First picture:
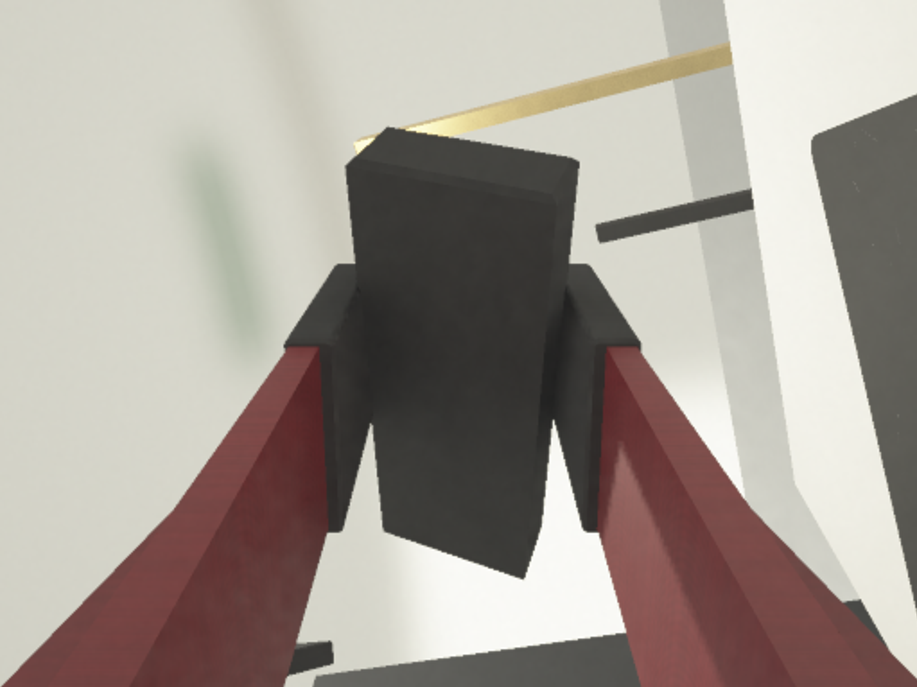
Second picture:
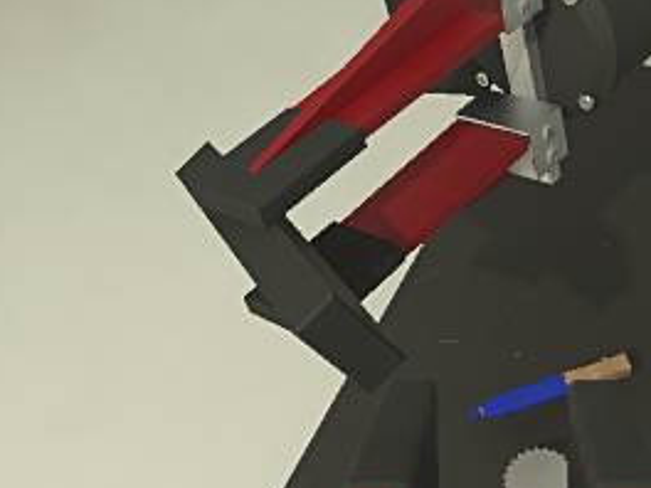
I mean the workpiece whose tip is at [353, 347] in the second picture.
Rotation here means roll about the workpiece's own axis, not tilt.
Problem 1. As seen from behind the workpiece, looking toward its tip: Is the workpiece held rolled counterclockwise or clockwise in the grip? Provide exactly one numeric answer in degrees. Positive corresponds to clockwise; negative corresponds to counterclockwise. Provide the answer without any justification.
+21
